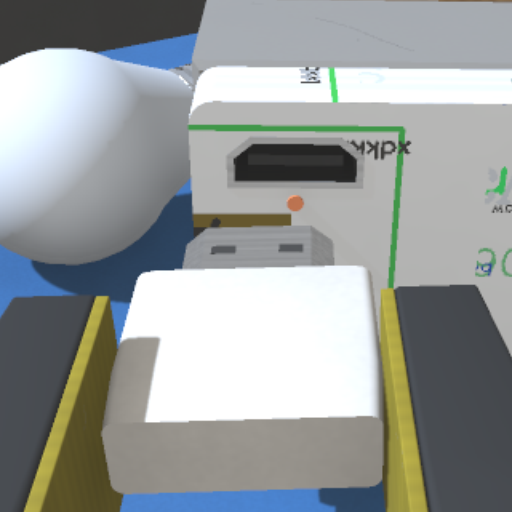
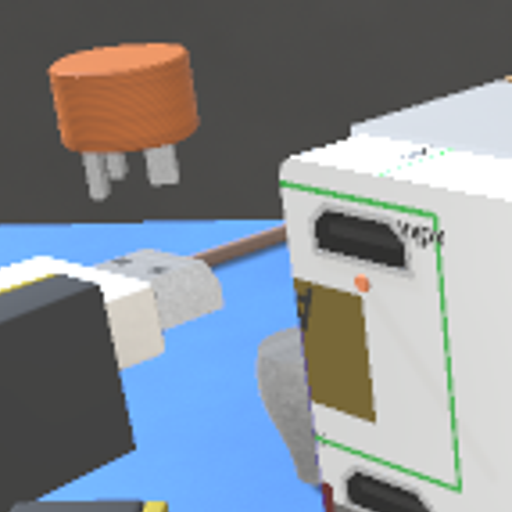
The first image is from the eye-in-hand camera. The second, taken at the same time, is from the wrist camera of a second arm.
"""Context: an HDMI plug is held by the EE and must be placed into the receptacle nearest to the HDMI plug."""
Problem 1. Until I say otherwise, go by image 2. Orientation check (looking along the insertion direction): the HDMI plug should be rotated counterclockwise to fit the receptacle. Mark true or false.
False

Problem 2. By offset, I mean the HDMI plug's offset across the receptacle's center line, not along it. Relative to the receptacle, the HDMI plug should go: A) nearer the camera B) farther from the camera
A

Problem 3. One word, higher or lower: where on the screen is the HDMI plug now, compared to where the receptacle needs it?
higher

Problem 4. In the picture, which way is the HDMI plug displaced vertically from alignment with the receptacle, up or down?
Up

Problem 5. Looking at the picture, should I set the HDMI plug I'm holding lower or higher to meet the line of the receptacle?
lower
